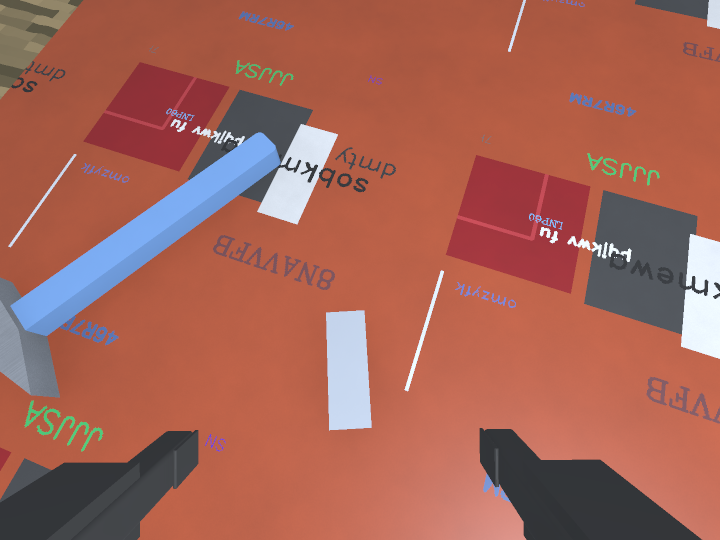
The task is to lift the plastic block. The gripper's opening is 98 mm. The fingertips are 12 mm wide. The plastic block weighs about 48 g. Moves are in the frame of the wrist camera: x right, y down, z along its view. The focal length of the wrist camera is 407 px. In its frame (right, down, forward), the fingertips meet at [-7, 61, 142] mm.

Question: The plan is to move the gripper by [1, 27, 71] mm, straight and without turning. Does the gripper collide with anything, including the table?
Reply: No

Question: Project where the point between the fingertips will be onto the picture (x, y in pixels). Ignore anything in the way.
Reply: [347, 438]

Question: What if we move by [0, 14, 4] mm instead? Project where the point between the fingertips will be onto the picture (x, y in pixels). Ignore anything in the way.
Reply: [339, 481]

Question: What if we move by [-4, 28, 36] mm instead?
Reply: [334, 473]

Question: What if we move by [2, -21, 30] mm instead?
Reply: [348, 364]

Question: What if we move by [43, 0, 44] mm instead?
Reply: [437, 404]
